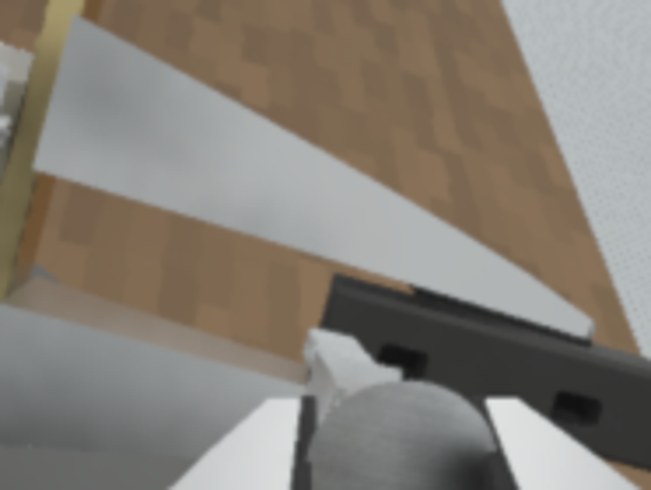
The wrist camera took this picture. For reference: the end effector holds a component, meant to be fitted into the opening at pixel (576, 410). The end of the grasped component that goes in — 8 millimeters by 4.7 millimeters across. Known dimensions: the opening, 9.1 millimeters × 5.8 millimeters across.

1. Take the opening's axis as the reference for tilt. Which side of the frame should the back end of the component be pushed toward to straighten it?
Left
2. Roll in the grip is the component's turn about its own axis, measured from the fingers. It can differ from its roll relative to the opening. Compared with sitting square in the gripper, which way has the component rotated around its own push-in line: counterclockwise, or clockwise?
It has rotated clockwise, by 14.6 degrees.
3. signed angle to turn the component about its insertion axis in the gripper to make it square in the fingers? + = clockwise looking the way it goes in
-14.6°
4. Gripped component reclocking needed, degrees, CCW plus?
+14.6°
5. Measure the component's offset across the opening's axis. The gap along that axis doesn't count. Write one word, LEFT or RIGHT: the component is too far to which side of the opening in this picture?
LEFT
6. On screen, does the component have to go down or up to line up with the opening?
Down
